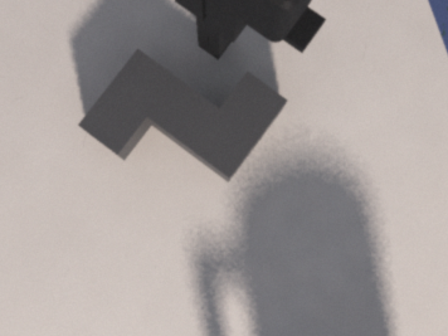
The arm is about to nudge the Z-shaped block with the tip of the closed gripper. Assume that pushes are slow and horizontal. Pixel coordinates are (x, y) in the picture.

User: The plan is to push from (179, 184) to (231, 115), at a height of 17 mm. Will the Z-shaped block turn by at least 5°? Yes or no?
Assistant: Yes
